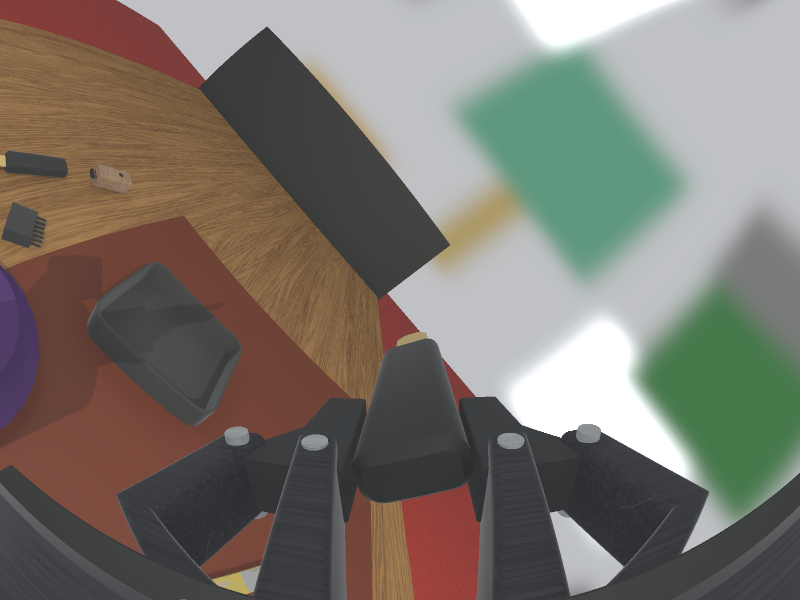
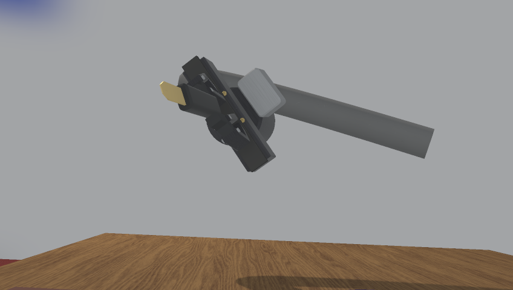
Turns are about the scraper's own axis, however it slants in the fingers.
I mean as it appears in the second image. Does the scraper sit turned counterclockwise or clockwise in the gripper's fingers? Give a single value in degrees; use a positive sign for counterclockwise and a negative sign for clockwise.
-16
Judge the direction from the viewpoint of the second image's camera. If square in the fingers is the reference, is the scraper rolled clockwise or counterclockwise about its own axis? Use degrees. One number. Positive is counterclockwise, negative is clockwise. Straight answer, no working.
-16
